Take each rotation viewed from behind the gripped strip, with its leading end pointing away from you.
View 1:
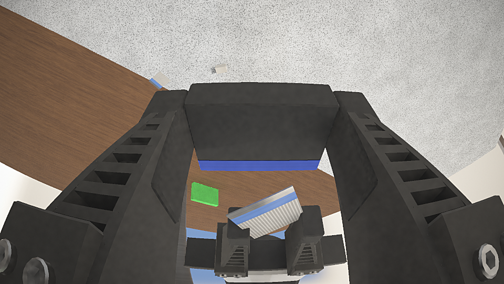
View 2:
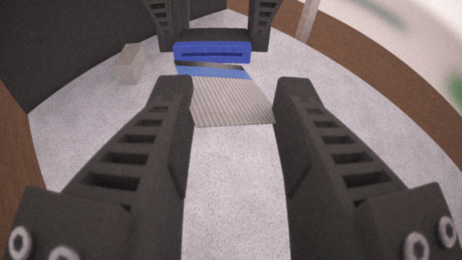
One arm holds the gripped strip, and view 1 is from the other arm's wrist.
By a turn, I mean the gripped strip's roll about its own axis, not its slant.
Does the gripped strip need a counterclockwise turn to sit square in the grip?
Yes
